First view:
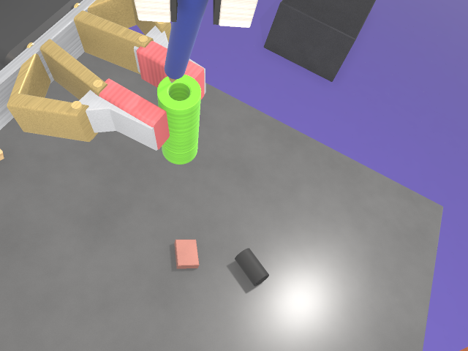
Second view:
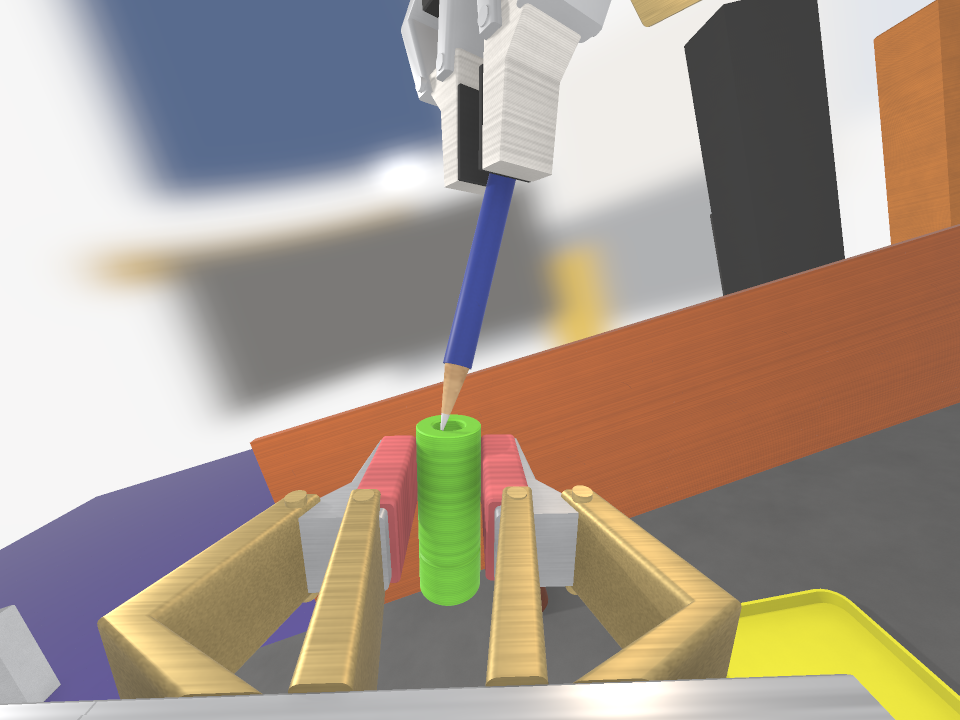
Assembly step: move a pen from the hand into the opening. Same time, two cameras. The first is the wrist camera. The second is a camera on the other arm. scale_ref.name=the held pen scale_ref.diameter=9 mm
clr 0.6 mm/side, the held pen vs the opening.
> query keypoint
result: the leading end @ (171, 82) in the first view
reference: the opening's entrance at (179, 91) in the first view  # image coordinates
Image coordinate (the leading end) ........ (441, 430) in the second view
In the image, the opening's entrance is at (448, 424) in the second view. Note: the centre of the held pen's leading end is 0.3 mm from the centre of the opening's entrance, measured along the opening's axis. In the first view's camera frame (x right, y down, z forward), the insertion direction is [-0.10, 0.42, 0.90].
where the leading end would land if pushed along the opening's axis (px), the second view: (441, 431)
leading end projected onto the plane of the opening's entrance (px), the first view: (171, 82)
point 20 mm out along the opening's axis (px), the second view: (448, 362)

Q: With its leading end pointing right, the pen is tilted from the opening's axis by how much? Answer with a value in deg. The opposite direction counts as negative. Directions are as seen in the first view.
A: -5

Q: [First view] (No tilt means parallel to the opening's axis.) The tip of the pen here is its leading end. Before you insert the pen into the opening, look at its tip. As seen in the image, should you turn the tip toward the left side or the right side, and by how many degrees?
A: The right side, 5 degrees
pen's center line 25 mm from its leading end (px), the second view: (461, 350)
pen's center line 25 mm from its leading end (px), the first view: (175, 65)

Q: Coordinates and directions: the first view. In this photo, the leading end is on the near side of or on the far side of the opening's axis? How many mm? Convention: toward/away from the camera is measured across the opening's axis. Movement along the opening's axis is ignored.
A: 4.8 mm to the far side

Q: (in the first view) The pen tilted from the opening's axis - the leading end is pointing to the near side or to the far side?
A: far side

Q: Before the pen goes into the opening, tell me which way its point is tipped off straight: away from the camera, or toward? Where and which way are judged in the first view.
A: Away
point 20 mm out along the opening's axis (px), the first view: (178, 63)
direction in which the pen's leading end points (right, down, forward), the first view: [-0.20, 0.08, 0.98]
